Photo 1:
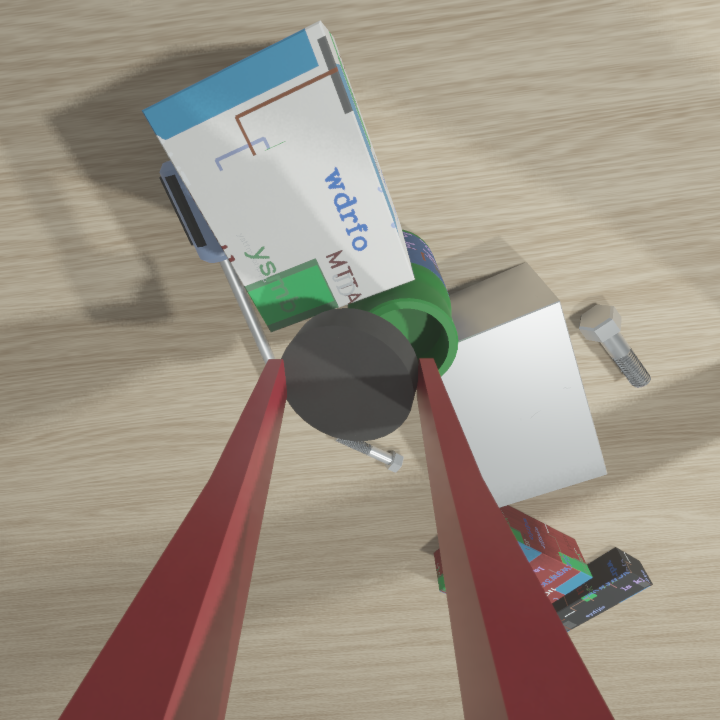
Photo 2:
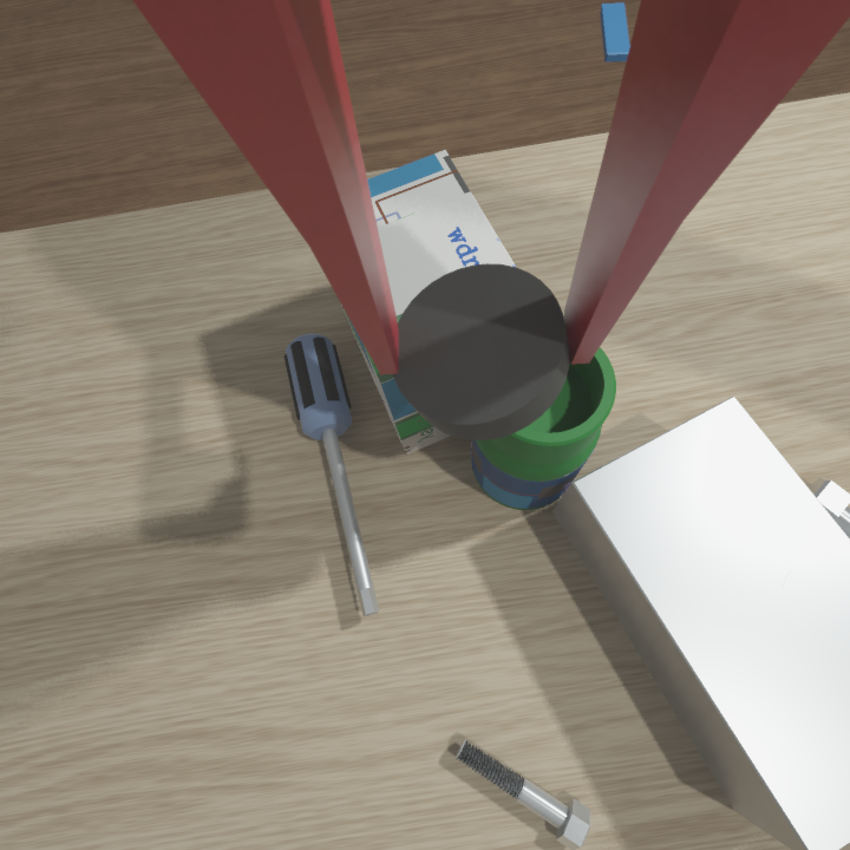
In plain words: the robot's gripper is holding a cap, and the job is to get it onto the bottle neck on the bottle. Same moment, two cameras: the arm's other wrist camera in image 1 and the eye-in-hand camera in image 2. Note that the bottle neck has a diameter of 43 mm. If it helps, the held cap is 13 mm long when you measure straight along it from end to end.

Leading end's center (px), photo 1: [354, 367]
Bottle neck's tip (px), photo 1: [404, 348]
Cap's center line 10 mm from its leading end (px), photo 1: [347, 382]
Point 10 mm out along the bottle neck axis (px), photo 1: [406, 362]
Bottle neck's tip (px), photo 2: [547, 380]
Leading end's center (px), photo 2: [484, 361]
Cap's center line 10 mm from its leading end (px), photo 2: [476, 346]
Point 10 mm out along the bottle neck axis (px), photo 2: [551, 365]
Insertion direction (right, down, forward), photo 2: [0.07, 0.36, 0.93]
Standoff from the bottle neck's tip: 14 mm
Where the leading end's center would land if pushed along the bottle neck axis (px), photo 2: [483, 382]
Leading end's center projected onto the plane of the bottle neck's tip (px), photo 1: [354, 347]

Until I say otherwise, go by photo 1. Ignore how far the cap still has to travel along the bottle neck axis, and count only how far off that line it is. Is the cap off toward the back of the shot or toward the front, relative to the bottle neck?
Toward the front

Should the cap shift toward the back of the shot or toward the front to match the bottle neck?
Toward the back

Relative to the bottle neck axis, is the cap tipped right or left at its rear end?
Left

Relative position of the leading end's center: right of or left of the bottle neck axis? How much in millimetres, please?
20 mm left

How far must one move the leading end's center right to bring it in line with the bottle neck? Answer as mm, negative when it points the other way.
+20

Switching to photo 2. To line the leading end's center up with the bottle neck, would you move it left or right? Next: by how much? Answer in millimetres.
19 mm right

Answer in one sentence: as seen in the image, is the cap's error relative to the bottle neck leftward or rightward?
Its error is leftward.

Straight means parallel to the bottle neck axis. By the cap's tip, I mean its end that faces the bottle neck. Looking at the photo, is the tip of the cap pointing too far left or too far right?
It's pointing too far right.

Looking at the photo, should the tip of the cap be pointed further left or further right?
It should be pointed further left.
